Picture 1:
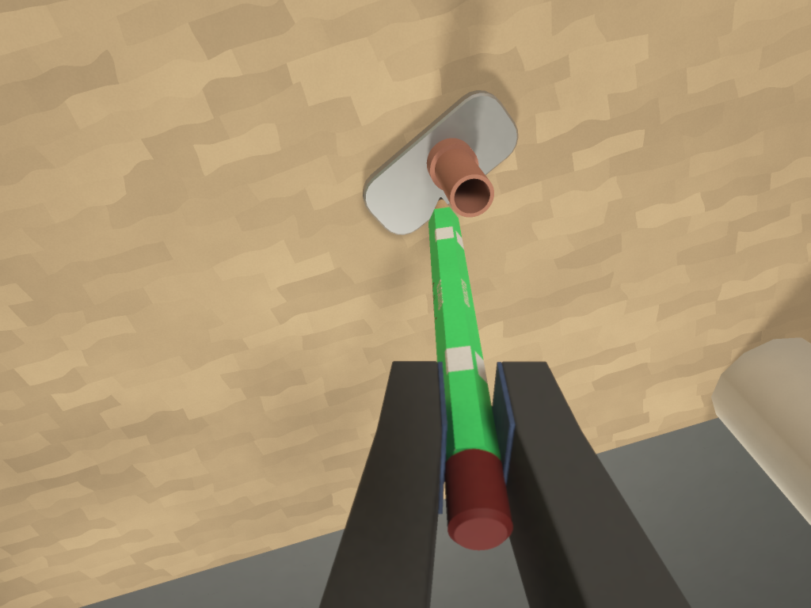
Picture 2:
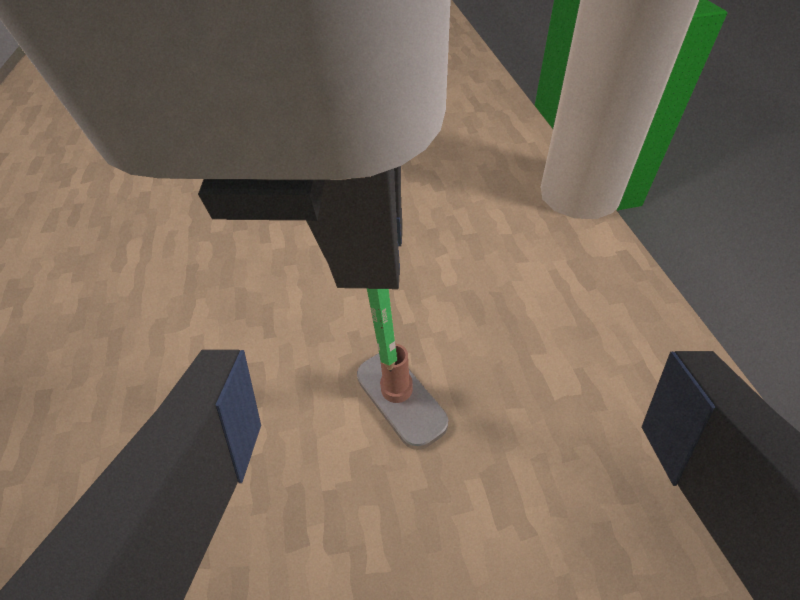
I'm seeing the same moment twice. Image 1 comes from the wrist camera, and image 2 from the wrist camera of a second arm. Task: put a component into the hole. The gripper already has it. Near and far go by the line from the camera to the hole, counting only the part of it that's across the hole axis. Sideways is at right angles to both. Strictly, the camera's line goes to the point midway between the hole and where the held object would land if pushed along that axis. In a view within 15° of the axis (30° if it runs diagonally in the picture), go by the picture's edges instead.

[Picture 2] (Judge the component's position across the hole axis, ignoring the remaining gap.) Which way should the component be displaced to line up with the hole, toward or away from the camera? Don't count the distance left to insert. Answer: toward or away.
away

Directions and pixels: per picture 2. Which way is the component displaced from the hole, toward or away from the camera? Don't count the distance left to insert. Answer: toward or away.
toward

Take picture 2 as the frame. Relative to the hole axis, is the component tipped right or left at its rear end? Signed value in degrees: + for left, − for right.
1

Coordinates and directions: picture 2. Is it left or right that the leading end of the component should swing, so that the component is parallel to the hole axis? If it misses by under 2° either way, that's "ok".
ok

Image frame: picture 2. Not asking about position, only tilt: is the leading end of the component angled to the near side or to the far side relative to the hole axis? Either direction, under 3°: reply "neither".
far side

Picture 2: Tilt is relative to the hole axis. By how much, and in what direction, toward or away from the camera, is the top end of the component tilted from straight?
8° toward the camera

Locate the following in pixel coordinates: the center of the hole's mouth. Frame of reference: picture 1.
(472, 196)

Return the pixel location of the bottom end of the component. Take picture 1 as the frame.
(440, 198)

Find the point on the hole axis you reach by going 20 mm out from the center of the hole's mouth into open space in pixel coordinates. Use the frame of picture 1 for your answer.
(486, 217)

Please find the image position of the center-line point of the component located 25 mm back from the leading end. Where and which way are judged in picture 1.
(444, 227)

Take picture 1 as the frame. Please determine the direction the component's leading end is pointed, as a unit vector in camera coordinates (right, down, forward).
[0.01, -0.54, 0.84]

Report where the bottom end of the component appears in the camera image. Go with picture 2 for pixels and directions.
(390, 370)

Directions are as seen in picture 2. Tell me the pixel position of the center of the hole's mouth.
(393, 355)

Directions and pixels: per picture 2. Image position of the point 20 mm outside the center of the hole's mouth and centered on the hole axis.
(392, 335)

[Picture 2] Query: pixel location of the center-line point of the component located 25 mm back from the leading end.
(387, 352)

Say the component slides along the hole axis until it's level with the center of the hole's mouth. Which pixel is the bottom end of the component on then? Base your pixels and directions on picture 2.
(390, 373)

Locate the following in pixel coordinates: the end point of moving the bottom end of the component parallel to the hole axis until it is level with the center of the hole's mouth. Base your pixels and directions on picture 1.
(439, 195)
